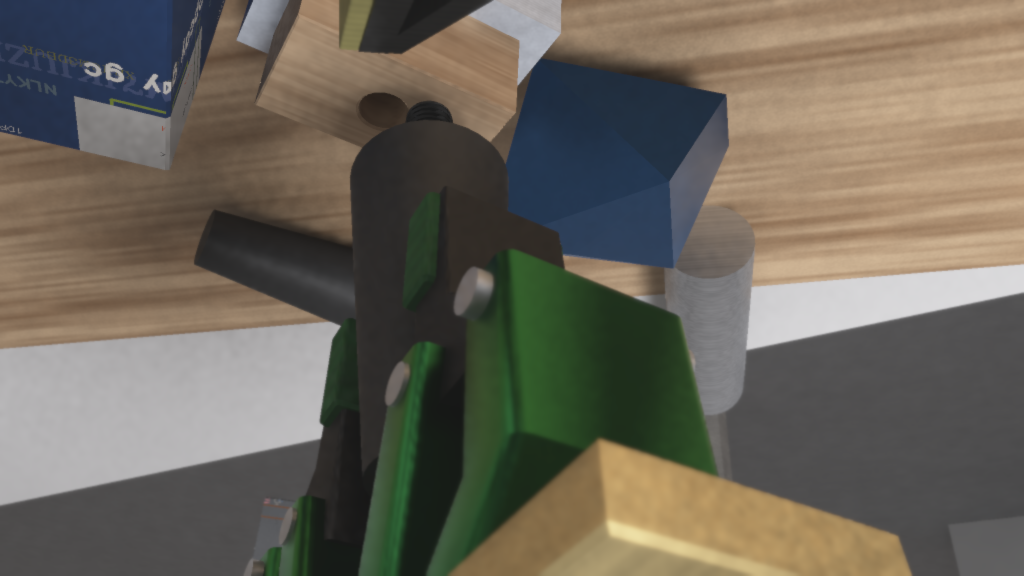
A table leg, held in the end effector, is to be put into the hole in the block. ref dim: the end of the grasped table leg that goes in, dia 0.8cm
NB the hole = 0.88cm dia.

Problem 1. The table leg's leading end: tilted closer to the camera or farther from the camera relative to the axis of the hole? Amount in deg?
11° farther
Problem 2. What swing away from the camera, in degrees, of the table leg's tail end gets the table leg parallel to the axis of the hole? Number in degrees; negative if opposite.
11
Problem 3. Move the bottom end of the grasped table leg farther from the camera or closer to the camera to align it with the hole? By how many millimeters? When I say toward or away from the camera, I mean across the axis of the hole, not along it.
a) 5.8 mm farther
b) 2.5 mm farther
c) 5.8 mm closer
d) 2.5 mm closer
a
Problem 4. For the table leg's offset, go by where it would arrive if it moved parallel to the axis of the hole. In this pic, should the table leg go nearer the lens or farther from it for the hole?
Farther
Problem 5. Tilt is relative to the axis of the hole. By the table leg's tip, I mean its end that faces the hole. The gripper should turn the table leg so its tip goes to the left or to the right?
So the tip goes to the right.
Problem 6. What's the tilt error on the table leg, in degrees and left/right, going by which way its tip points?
4° left
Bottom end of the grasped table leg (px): (429, 118)
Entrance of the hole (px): (383, 112)
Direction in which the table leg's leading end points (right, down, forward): [-0.07, -0.73, 0.68]
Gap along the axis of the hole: 5.2 mm
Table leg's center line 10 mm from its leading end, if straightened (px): (423, 164)
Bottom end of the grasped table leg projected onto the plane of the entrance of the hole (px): (431, 96)
